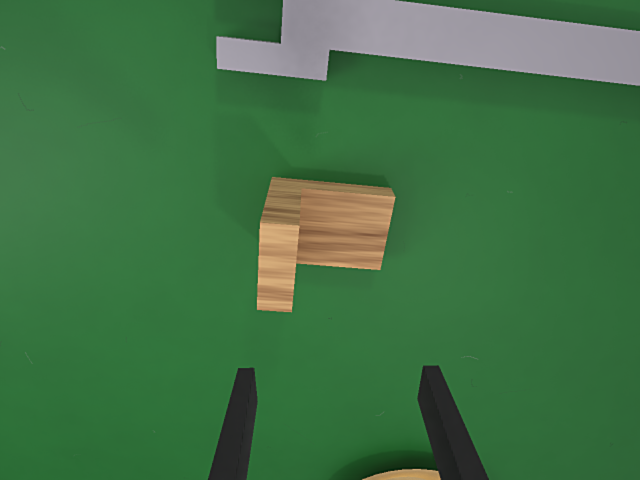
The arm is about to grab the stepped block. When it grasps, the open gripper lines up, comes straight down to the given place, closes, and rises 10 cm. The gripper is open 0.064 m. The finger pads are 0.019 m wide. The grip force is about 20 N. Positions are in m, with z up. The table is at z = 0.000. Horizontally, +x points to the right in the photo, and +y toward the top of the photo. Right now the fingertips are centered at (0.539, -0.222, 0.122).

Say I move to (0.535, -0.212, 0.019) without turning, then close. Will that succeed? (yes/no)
no

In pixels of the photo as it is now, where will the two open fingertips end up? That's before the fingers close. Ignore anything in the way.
(268, 239) and (373, 238)

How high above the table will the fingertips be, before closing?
0.019 m
